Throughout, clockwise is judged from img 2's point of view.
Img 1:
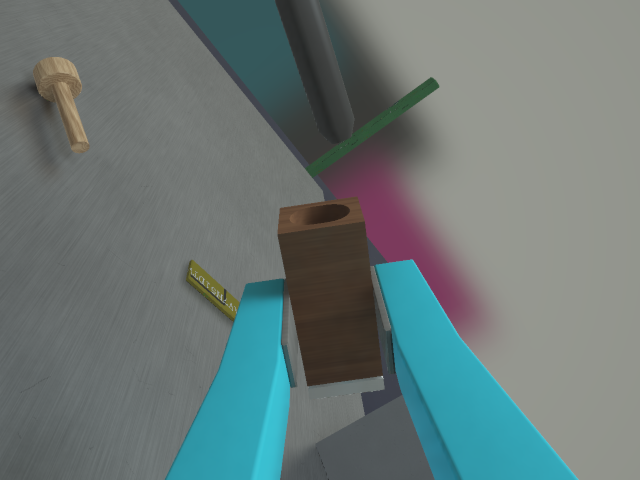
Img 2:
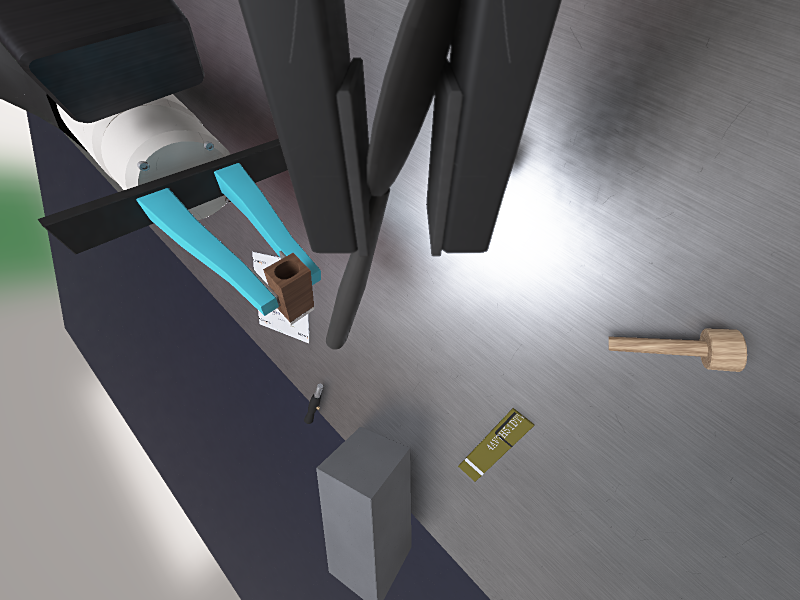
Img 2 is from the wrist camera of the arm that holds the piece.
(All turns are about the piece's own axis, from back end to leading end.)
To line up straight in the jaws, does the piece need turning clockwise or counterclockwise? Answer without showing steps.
Counterclockwise
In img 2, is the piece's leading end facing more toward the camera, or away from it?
Away
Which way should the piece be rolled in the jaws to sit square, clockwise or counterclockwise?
Counterclockwise
